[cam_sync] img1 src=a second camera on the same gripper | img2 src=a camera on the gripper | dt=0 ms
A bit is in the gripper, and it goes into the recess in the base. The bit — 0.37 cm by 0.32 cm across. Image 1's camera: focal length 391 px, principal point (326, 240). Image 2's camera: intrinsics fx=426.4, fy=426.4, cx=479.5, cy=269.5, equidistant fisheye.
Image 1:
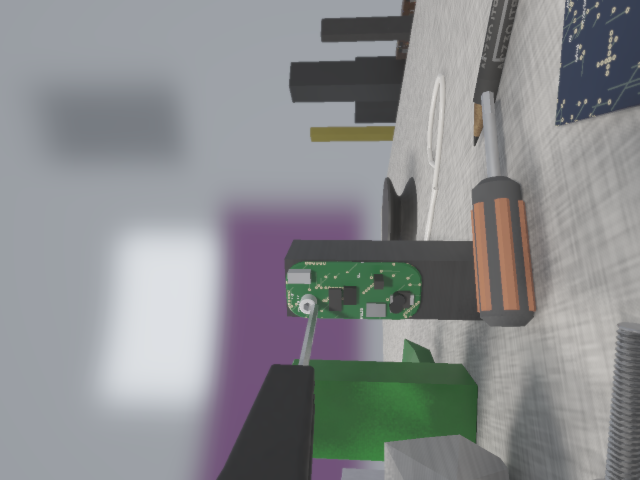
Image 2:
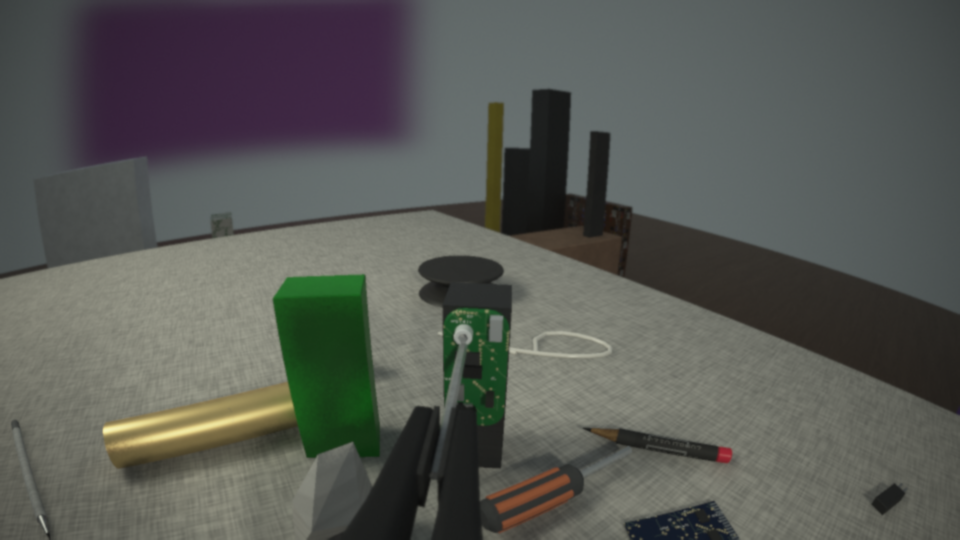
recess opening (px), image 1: (307, 306)
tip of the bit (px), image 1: (315, 306)
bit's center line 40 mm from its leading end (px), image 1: (304, 360)
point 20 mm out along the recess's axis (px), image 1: (302, 330)
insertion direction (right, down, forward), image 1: [0.07, -0.31, 0.95]
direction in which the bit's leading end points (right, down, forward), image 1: [0.07, -0.31, 0.95]
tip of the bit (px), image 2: (463, 345)
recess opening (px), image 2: (462, 338)
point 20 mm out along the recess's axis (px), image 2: (457, 362)
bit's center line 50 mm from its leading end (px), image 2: (447, 418)
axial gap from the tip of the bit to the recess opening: 0.1 mm
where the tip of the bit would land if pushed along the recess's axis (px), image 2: (463, 345)
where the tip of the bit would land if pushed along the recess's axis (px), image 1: (315, 306)
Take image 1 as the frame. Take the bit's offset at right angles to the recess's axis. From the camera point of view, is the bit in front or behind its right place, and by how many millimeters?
In front, 1.0 mm
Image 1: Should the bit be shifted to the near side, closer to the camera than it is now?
No
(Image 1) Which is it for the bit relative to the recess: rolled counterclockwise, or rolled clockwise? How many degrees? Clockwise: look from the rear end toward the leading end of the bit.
Can't tell exactly from this view: somewhere between 20 degrees clockwise and 9 degrees counterclockwise. A closer look or another angle would help.
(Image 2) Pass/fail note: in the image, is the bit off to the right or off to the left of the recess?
Off to the right
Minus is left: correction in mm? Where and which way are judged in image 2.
-0.9 mm
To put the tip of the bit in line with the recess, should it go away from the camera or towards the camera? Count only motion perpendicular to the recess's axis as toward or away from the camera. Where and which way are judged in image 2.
towards
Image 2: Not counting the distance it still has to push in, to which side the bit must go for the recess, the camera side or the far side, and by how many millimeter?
To the camera side, 3.3 mm.
